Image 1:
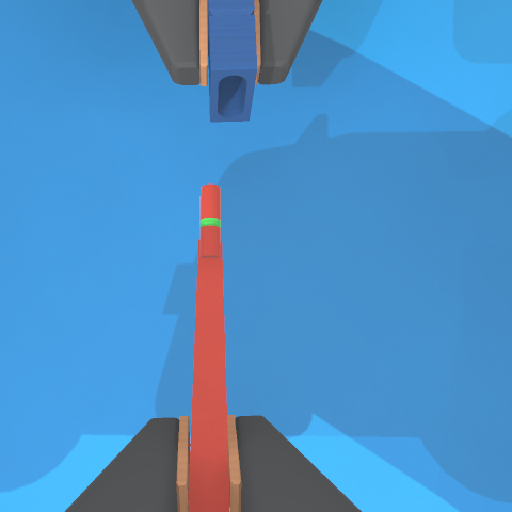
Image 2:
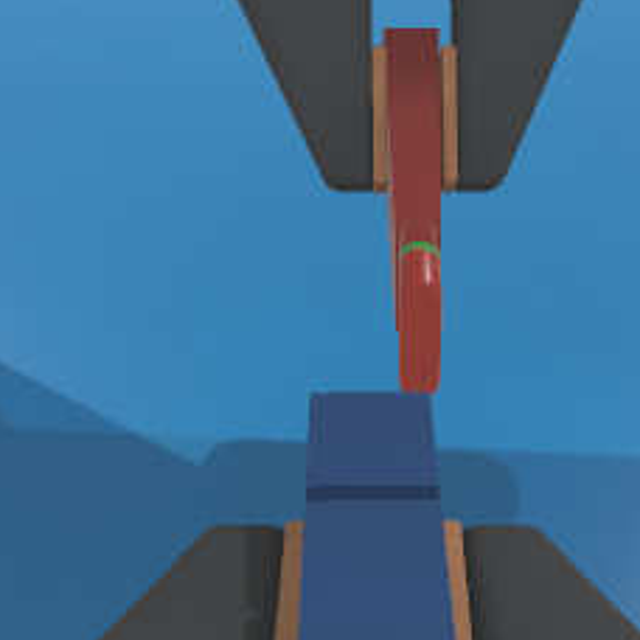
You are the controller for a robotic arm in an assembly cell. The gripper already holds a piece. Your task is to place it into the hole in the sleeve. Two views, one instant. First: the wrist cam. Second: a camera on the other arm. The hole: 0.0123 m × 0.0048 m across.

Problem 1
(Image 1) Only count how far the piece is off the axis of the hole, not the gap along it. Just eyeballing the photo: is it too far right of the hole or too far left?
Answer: It's too far left.
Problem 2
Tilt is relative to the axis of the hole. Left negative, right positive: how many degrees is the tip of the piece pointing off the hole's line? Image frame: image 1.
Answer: 2°
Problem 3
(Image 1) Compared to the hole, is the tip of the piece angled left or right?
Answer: Right.
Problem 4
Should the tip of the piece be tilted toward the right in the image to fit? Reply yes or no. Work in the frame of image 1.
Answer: no
